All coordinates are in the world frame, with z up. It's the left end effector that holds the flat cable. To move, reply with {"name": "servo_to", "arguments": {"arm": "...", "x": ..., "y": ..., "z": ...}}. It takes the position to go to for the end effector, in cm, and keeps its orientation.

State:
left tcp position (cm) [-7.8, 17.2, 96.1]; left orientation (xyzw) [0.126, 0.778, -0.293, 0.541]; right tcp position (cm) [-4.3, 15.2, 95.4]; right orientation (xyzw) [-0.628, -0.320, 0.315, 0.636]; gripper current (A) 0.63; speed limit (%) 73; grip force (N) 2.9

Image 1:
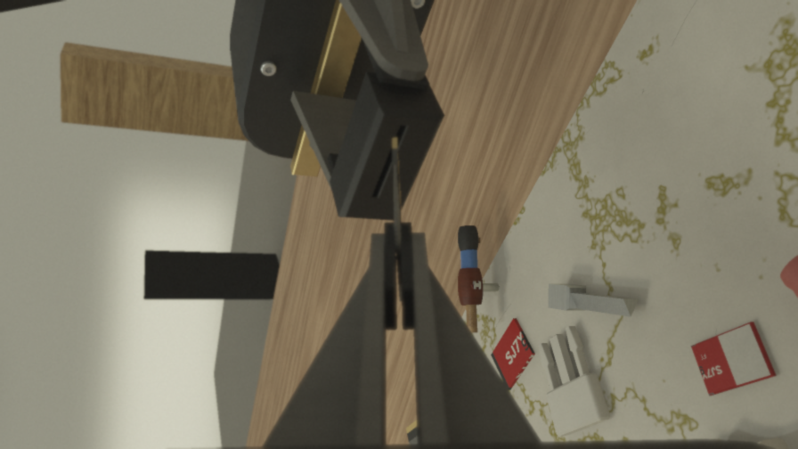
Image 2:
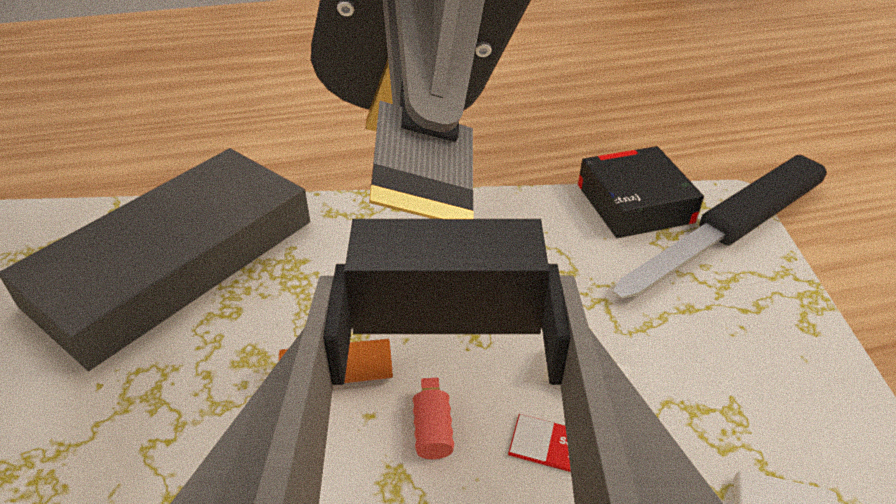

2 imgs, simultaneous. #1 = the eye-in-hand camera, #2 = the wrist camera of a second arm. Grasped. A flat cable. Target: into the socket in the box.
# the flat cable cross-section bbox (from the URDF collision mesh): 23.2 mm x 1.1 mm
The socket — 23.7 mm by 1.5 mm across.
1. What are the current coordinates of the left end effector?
[-7.8, 17.2, 96.1]

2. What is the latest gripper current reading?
0.63 A
